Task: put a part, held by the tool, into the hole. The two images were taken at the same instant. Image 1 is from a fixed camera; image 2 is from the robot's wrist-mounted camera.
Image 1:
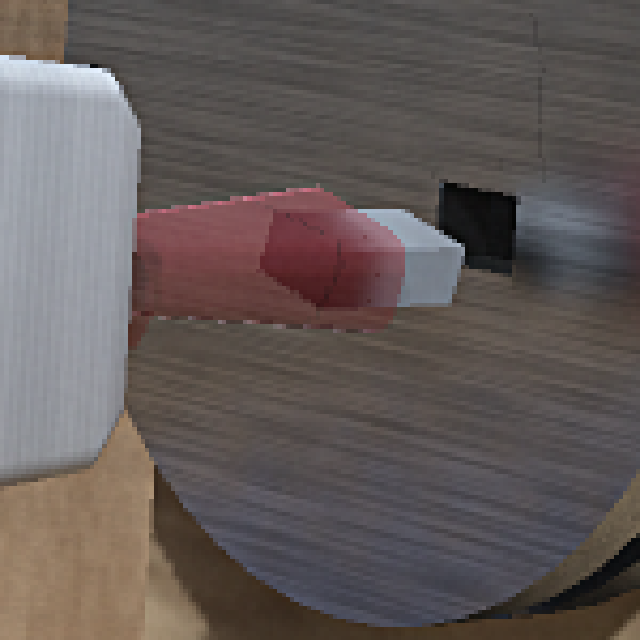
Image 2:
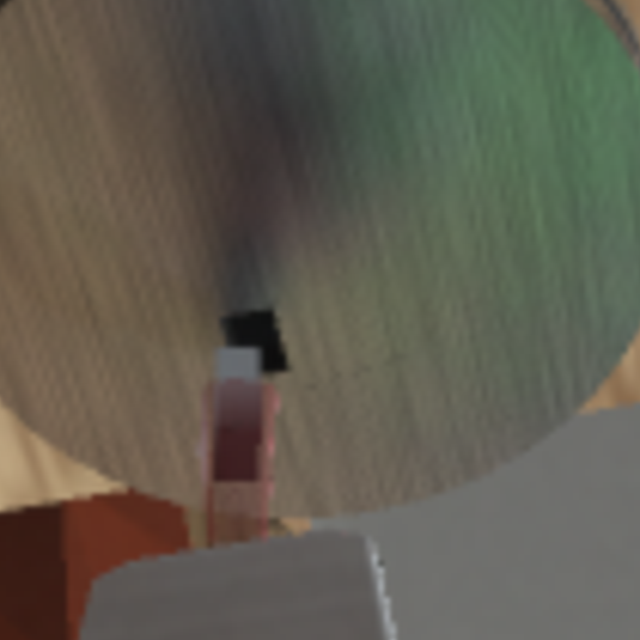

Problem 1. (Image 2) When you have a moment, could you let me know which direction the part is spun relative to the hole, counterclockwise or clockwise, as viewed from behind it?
Clockwise
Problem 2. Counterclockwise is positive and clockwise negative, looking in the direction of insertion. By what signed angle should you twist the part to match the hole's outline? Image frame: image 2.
+16°
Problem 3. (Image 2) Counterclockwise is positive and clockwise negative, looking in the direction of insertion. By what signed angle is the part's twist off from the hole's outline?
-16°
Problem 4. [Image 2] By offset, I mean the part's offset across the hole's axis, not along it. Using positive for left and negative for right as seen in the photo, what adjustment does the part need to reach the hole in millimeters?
-1.3 mm
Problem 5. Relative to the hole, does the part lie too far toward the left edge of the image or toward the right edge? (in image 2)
It lies too far toward the left edge.
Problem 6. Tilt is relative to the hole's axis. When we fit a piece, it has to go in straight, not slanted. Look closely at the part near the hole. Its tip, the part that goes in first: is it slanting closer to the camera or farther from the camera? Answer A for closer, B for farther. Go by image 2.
A
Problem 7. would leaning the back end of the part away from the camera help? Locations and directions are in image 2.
no
